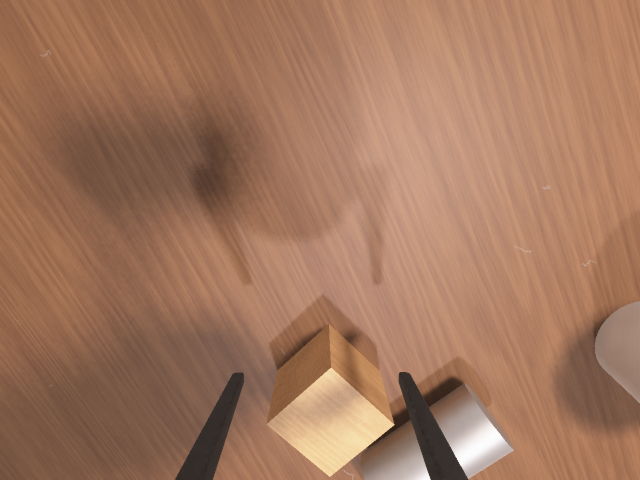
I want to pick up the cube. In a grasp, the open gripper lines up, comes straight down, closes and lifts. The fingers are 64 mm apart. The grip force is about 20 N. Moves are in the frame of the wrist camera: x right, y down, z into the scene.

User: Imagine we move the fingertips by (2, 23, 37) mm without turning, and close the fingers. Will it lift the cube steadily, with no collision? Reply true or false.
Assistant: true
